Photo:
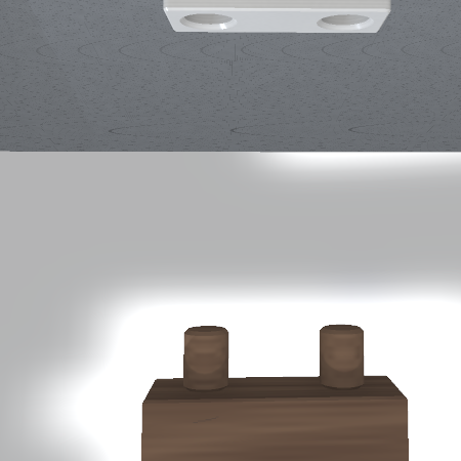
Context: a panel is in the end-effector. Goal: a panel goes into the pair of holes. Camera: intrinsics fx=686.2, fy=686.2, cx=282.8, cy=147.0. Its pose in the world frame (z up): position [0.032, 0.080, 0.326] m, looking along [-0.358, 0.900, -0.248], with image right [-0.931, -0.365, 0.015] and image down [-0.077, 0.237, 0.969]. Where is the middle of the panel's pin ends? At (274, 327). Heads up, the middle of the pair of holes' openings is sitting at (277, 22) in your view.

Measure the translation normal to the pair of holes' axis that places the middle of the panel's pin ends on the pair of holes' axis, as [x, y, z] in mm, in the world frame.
[1.8, -6.0, 1.0]
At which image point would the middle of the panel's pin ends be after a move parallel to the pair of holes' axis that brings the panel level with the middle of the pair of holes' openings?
(274, 32)
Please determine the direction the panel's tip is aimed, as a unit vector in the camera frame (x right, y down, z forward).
[0.00, -1.00, 0.10]
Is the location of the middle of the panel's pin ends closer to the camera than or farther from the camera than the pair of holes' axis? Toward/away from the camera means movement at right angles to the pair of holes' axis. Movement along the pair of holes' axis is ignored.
farther
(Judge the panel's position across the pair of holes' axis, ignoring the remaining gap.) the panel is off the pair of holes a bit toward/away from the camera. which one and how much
away, 6.4 mm
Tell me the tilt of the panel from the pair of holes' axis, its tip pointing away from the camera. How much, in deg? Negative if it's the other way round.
0
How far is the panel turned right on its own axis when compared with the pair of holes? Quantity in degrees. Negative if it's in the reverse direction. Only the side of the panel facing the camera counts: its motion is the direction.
+2
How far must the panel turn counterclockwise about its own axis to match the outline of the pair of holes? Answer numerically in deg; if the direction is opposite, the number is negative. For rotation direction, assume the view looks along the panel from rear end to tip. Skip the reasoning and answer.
+2
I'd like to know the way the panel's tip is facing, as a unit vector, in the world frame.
[0.04, -0.15, -0.99]
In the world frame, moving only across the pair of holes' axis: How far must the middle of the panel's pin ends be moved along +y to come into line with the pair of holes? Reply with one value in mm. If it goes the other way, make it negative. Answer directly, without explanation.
-6.0
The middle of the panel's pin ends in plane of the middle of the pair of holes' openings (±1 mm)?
no
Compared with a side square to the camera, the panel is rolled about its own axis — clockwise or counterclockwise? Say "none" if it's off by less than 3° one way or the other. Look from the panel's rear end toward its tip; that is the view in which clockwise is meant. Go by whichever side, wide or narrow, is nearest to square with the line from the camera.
none
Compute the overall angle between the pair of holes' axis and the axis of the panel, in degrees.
0
